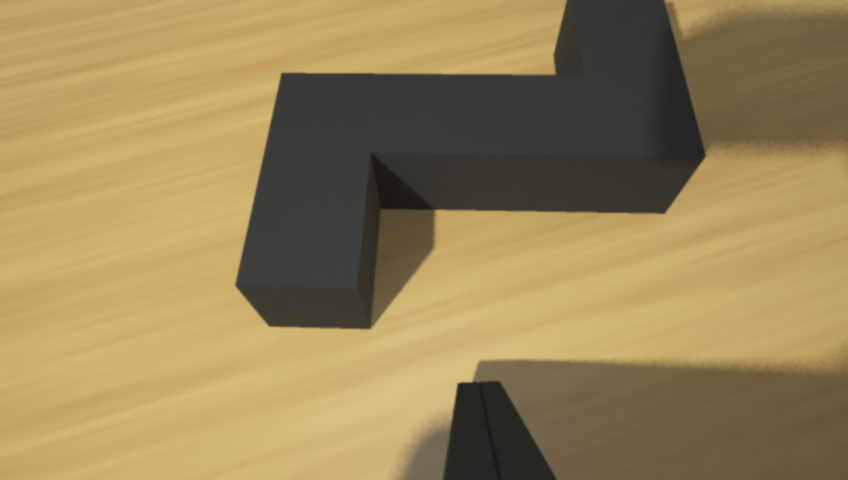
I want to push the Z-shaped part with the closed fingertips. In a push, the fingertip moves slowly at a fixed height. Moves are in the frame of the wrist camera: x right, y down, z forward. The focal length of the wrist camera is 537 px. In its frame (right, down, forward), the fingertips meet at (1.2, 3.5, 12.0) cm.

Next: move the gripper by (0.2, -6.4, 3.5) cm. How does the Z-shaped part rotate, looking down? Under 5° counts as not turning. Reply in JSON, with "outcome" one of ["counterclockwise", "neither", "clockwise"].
{"outcome": "neither"}

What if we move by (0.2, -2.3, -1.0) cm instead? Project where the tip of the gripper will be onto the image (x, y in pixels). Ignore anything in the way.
(492, 298)
